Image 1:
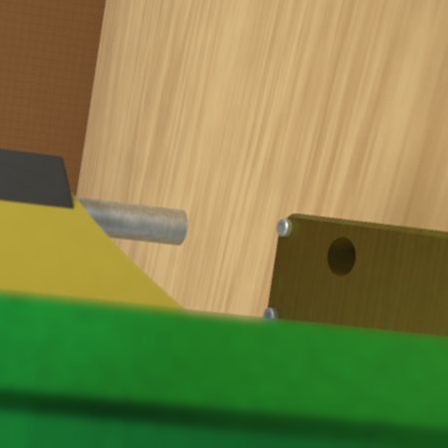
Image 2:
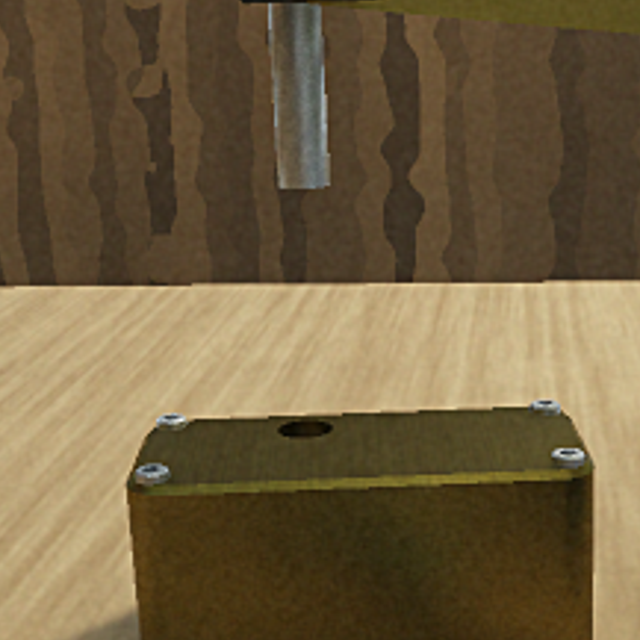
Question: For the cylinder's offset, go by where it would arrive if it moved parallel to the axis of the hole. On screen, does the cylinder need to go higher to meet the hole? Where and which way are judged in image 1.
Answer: No
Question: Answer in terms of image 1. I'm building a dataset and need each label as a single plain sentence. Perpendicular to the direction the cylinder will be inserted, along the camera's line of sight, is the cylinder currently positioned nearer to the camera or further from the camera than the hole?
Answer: It is positioned nearer to the camera.
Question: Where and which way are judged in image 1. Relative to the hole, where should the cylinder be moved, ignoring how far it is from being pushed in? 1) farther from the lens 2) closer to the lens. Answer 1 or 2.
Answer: 1
